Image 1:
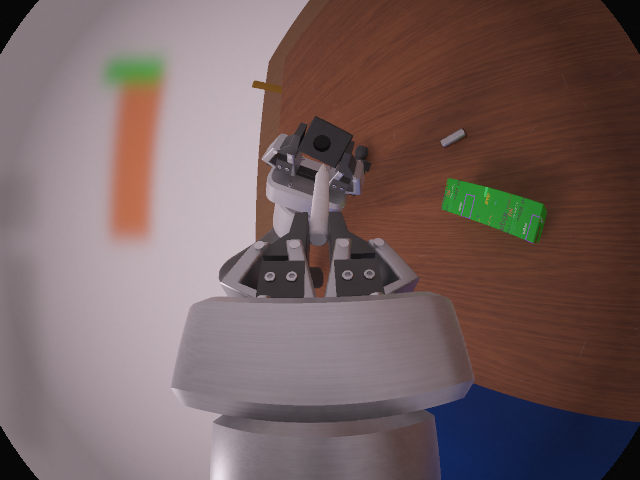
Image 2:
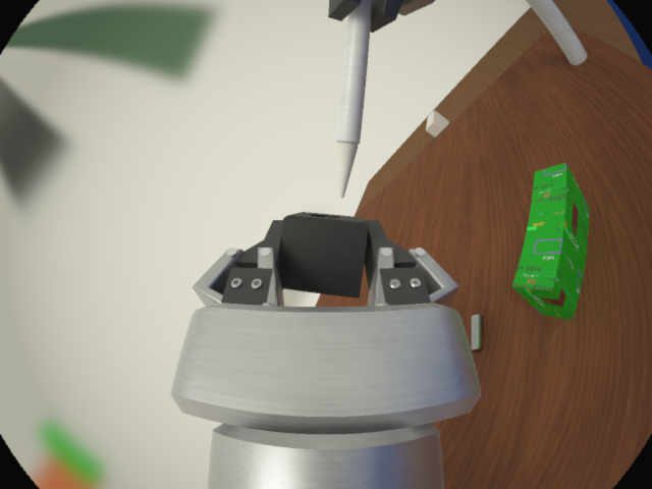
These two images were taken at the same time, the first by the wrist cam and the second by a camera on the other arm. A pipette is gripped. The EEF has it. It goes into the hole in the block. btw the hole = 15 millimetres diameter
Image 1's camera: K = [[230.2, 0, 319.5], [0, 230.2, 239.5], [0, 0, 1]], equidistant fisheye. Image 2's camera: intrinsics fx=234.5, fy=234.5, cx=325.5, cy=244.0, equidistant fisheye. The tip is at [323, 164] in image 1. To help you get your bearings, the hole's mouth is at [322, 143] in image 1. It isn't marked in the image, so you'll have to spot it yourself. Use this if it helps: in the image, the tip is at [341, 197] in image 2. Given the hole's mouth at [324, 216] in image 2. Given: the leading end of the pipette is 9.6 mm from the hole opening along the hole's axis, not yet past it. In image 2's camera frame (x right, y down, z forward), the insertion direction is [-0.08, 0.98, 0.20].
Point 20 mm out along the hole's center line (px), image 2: [327, 175]
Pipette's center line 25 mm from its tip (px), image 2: [348, 139]
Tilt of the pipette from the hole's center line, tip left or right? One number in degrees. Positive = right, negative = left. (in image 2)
-1
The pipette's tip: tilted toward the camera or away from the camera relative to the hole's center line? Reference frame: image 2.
Away
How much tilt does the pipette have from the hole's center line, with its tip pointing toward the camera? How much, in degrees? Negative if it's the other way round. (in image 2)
-9
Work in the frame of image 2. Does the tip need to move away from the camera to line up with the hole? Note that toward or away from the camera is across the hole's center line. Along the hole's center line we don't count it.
Yes
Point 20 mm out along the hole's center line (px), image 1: [322, 146]
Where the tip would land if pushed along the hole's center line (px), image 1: [323, 162]
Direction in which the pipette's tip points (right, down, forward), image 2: [-0.10, 0.93, 0.35]
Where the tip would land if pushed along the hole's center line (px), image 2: [339, 220]
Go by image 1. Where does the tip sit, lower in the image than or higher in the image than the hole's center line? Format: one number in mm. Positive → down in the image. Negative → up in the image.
16.8
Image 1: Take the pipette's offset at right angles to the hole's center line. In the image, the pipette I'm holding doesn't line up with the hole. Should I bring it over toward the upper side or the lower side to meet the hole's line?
upper
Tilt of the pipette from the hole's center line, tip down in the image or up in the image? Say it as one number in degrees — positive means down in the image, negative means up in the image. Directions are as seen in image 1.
-9
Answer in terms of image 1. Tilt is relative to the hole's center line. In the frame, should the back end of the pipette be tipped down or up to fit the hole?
up
